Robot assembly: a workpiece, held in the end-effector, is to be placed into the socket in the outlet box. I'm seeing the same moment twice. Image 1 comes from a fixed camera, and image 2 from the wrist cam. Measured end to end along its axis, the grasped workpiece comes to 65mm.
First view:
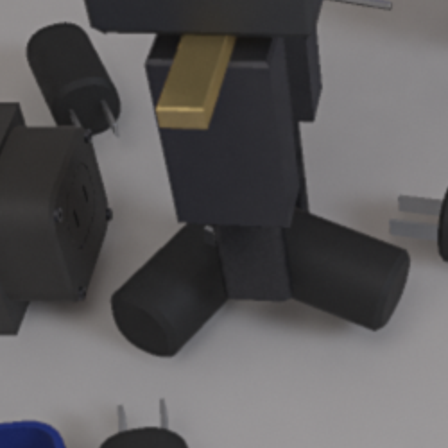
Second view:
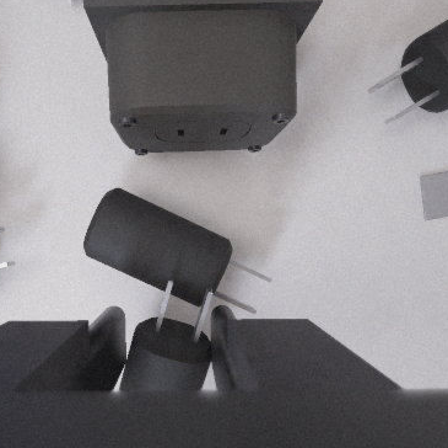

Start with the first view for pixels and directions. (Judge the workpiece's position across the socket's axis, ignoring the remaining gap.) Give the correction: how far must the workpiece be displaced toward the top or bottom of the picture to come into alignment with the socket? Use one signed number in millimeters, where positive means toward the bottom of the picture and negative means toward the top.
-4.6 mm
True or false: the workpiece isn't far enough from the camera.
True
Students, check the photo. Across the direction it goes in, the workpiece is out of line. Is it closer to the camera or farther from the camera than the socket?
Closer
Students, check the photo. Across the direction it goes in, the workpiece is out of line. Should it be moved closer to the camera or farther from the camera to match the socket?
Farther
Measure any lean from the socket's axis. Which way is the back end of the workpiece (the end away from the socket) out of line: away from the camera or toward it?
Toward it
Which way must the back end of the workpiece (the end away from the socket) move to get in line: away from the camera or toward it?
Away from the camera
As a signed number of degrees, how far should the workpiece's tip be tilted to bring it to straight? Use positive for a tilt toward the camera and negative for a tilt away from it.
+6.7°
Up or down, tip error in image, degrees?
Up 19.5°
